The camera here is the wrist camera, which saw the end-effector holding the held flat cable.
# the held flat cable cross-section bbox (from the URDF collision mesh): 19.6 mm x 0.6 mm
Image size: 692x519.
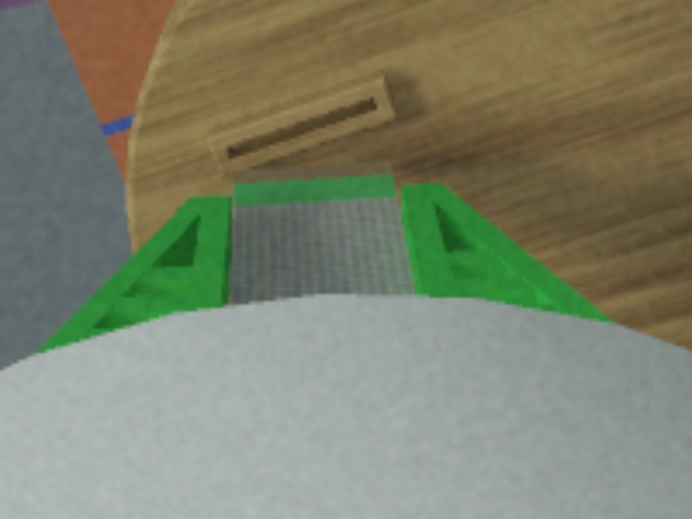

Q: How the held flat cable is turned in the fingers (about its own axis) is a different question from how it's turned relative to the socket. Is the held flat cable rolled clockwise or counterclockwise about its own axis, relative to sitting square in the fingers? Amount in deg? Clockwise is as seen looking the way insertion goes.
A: 0 deg
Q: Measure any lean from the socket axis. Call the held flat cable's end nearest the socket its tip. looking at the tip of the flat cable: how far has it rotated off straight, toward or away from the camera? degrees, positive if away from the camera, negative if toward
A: -5°
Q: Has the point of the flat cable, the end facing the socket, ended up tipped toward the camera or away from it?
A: Toward the camera
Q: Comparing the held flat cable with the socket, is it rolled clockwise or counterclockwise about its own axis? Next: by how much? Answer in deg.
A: clockwise, 17 deg
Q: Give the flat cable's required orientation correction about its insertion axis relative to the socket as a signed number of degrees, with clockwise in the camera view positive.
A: -17°
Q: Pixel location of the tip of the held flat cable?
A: [312, 167]
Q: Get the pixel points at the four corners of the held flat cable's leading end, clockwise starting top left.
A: [236, 169], [388, 160], [388, 165], [236, 174]
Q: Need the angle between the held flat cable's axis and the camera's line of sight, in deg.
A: 25 deg
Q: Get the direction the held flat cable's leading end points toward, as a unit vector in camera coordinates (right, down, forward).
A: [-0.02, -0.41, 0.91]
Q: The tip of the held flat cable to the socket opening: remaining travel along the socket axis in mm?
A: 11 mm
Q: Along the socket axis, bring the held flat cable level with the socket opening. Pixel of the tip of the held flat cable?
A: [311, 139]
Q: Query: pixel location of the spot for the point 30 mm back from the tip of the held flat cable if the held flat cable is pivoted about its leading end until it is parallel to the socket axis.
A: [314, 265]
